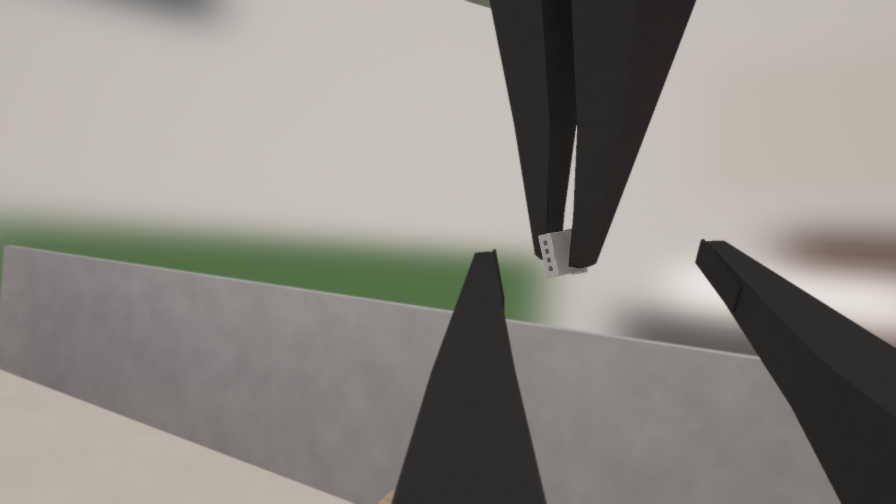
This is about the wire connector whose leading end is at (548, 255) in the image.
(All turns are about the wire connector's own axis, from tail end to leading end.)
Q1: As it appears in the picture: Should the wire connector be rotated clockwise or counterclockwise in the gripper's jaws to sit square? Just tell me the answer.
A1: clockwise

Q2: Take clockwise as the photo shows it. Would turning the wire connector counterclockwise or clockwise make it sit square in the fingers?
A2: clockwise

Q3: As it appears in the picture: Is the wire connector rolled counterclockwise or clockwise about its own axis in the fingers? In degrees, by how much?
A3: 20 degrees counterclockwise

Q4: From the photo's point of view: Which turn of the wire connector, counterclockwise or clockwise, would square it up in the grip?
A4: clockwise
